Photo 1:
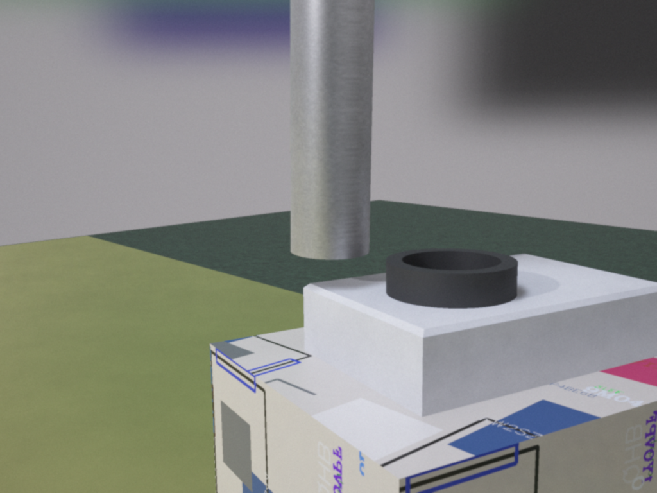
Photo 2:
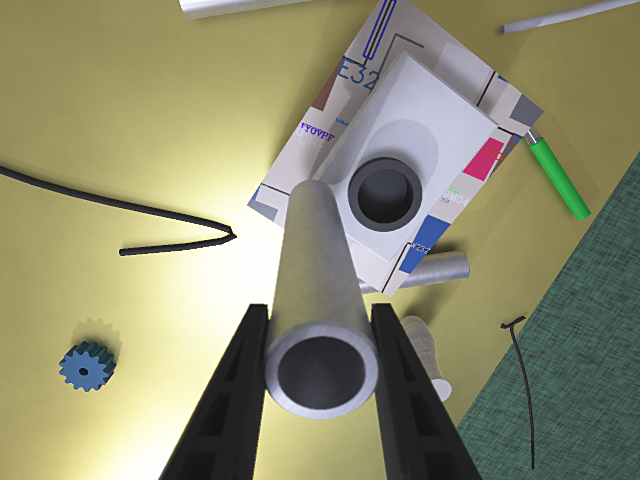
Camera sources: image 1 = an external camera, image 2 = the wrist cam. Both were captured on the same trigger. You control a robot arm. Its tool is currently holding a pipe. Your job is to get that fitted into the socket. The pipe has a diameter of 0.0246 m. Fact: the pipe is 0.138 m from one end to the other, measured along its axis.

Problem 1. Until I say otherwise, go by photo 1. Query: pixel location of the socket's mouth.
(451, 260)

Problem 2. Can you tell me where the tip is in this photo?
(329, 250)

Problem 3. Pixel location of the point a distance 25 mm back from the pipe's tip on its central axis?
(330, 170)

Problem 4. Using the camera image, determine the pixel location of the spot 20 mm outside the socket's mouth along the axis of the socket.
(452, 192)

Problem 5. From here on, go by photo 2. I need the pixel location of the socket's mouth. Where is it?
(385, 196)

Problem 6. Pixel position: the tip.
(312, 202)

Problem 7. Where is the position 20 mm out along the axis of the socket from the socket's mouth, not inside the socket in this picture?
(391, 206)

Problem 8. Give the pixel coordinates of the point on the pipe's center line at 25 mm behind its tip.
(312, 216)

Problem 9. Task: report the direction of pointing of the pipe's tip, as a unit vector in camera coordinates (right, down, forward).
[-0.03, -0.34, 0.94]

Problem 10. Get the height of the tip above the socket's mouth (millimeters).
1 mm

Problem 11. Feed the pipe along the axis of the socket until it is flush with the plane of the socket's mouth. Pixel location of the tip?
(312, 202)

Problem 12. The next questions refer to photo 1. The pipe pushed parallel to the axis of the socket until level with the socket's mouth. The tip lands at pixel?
(329, 252)

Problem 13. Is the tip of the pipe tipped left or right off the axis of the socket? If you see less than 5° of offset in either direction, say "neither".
neither

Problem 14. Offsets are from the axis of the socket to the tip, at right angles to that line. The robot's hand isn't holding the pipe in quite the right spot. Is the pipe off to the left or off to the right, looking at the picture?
It's off to the left.

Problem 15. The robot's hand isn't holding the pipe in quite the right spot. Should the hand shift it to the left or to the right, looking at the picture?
It should shift it to the right.

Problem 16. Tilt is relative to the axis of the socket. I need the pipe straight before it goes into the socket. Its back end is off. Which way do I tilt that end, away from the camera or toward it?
Away from the camera.

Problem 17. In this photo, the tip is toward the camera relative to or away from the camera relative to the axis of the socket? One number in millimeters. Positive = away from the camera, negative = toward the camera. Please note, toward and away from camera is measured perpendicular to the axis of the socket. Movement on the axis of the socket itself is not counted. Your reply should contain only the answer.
11
